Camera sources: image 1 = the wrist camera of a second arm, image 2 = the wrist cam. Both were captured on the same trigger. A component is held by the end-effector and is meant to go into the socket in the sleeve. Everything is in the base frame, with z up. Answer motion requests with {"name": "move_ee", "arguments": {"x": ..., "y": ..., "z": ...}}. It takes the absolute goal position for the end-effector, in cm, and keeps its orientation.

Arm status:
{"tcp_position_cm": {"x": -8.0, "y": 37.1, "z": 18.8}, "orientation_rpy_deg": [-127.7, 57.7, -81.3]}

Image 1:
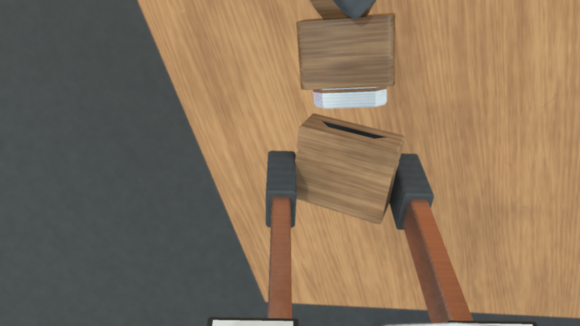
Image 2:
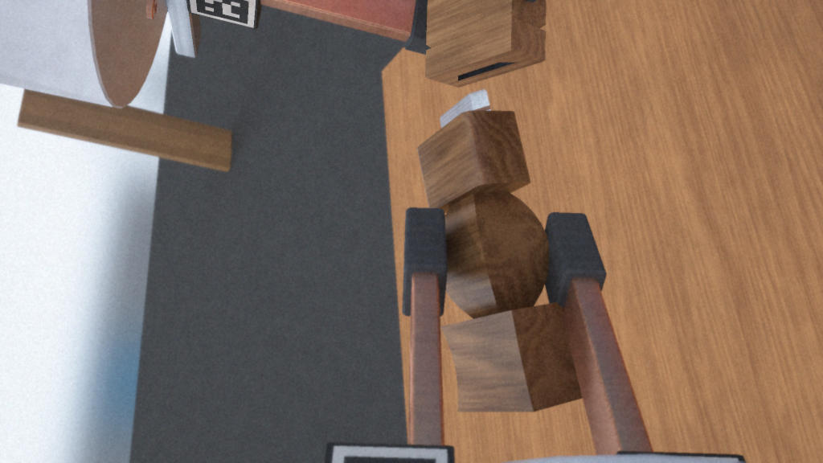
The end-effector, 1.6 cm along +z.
{"name": "move_ee", "arguments": {"x": -8.0, "y": 37.1, "z": 20.4}}
